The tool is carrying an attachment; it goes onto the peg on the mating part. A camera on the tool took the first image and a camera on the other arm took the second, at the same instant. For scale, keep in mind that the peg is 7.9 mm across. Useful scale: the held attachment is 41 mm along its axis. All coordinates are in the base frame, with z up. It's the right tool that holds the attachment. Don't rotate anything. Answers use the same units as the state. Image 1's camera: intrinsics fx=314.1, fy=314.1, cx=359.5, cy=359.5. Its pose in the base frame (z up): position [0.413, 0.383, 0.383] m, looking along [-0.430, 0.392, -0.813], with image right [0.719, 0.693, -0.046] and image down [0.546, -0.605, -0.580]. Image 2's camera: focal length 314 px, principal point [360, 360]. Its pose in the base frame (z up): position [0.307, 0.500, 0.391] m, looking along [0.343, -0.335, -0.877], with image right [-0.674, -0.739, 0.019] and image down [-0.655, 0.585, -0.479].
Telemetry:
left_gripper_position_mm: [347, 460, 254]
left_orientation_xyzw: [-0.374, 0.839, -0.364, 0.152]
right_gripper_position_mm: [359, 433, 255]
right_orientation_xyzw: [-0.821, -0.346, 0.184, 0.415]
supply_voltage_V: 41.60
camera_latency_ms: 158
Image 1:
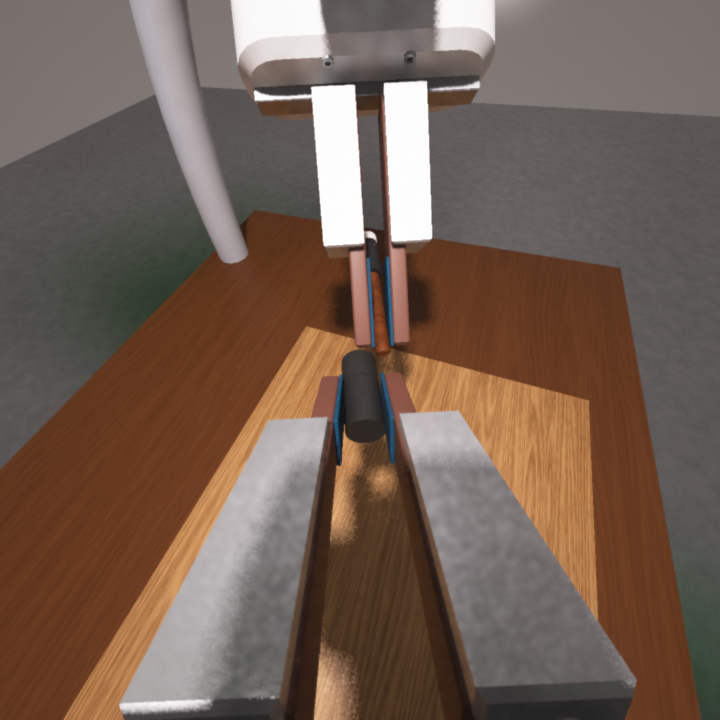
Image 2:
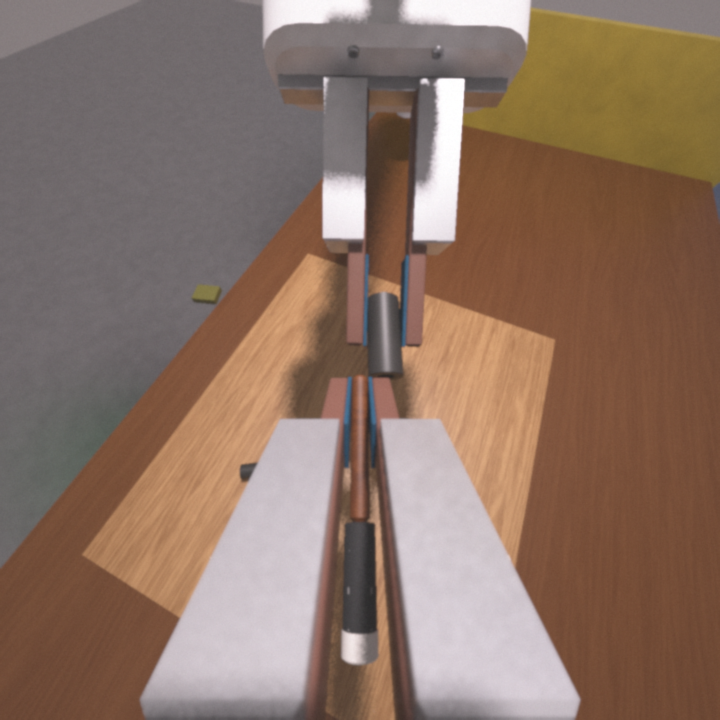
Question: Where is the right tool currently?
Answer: [359, 433, 255]
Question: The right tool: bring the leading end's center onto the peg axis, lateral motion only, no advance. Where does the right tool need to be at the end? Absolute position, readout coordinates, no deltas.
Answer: [367, 442, 258]
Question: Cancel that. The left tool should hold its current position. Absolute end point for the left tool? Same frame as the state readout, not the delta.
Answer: [347, 460, 254]
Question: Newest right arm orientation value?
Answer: [-0.821, -0.346, 0.184, 0.415]
